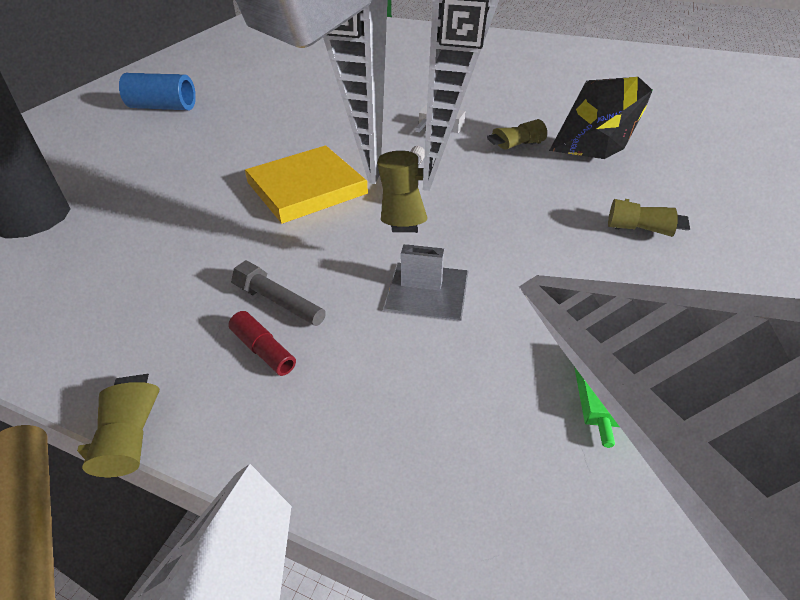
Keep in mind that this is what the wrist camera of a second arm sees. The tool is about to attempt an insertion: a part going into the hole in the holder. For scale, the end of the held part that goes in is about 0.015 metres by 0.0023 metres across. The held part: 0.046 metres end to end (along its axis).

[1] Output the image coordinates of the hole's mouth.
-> (422, 250)
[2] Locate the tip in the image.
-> (405, 231)
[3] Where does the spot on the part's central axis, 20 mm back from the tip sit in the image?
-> (402, 202)
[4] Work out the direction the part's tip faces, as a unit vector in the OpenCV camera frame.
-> [0.10, 0.70, 0.71]
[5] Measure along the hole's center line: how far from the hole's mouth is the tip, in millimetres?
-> 3 mm
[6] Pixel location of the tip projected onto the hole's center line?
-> (422, 246)
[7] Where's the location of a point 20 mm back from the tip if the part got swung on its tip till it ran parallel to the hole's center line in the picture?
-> (405, 201)
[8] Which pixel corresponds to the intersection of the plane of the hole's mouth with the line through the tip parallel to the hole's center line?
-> (405, 236)
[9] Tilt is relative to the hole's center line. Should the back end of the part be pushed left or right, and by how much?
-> Right, 5°
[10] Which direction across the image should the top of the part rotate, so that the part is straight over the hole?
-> Right
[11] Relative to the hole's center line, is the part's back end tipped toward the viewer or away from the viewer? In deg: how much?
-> 2° toward
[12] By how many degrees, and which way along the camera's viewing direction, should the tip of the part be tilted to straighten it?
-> 2° toward the camera
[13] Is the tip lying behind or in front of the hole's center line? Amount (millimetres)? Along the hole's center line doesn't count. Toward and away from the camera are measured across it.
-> 13 mm behind
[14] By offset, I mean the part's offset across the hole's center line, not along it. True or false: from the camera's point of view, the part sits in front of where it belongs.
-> False
